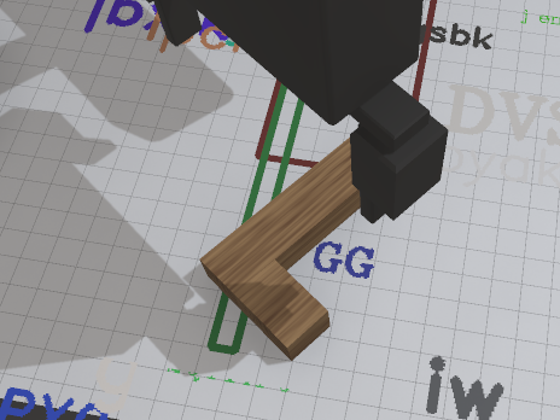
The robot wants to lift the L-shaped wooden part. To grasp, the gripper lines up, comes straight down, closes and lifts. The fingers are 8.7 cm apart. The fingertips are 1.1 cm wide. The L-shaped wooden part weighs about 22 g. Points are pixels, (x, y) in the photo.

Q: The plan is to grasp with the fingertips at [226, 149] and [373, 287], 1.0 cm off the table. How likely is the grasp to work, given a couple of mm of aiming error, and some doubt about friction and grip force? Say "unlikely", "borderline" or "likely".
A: likely
